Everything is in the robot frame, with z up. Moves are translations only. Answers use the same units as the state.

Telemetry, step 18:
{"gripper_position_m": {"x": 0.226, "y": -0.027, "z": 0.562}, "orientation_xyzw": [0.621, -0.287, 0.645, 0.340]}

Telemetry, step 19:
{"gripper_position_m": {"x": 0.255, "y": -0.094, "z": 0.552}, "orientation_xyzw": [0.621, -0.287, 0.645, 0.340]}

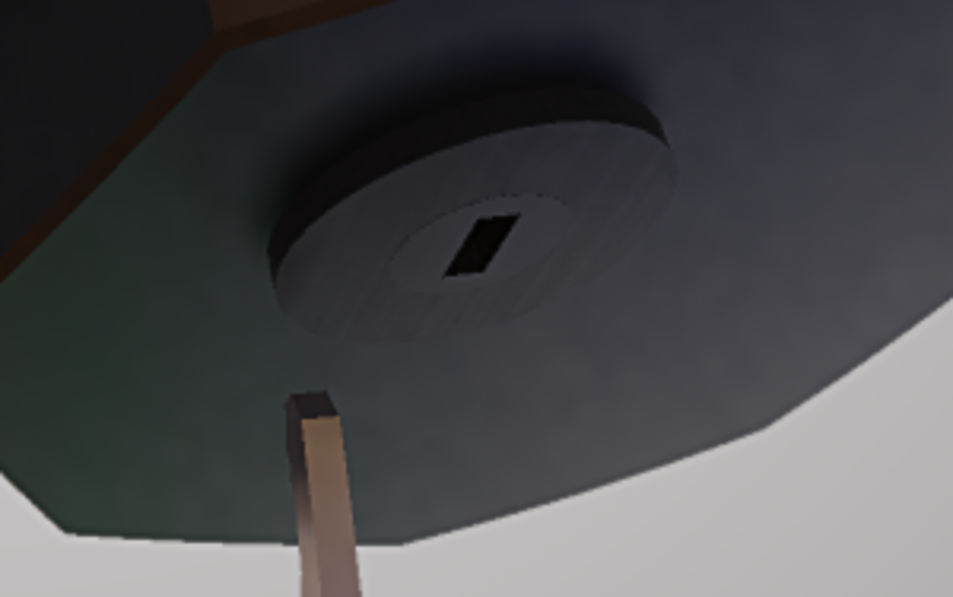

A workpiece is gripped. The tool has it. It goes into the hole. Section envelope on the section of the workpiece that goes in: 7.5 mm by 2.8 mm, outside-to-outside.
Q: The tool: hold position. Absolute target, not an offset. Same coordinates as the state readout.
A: {"x": 0.255, "y": -0.094, "z": 0.552}

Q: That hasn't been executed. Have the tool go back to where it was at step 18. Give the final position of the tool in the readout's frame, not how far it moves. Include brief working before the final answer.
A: Now at {"x": 0.255, "y": -0.094, "z": 0.552}
Move by {"x": -0.029, "y": 0.067, "z": 0.010}
x: 0.255 - 0.029 = 0.226
y: -0.094 + 0.067 = -0.027
z: 0.552 + 0.010 = 0.562
Answer: {"x": 0.226, "y": -0.027, "z": 0.562}
